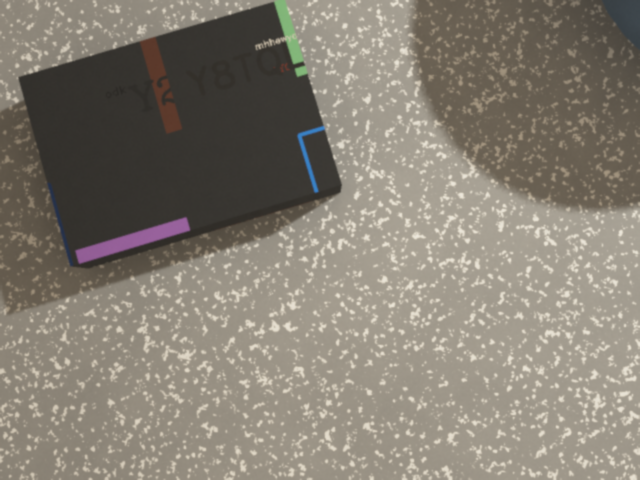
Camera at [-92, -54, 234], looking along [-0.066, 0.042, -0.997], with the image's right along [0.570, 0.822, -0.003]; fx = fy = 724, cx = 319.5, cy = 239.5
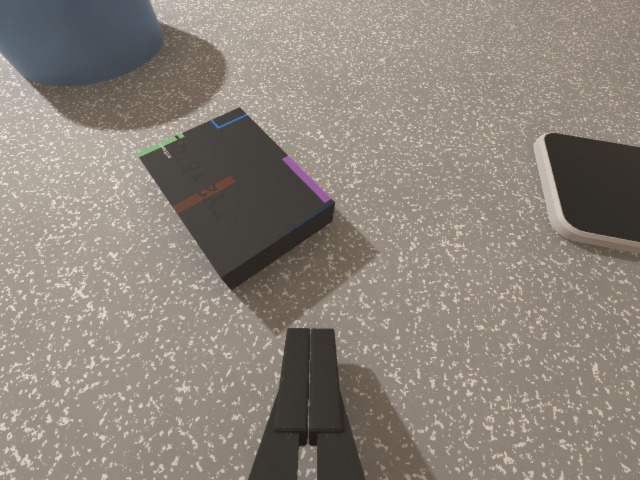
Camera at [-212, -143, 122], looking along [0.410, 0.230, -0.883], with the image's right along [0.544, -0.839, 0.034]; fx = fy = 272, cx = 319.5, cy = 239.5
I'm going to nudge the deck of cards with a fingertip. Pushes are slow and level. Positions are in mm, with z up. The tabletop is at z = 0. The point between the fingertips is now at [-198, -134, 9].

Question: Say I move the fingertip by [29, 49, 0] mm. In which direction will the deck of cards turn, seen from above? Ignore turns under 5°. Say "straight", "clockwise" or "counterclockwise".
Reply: straight

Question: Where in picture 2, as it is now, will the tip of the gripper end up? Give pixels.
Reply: [259, 223]
